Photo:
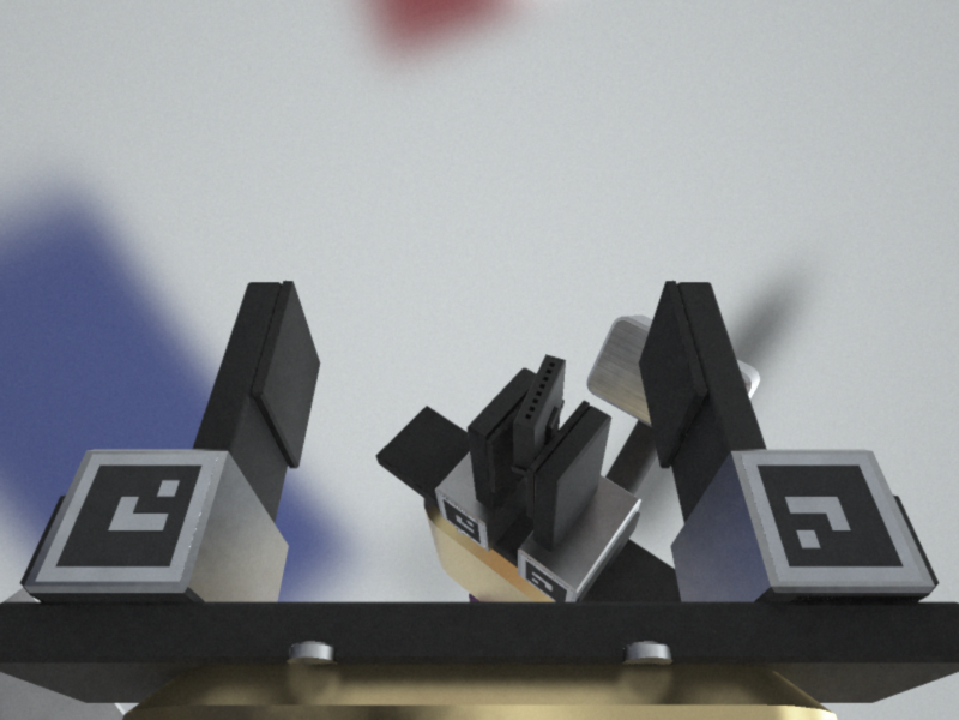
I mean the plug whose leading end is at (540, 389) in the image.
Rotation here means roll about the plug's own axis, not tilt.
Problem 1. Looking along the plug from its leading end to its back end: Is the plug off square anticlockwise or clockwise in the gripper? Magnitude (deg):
15 deg anticlockwise
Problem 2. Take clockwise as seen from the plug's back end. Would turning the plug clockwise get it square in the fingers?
no
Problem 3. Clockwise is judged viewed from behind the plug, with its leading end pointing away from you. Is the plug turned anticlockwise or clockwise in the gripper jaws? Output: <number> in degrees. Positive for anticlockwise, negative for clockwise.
-15
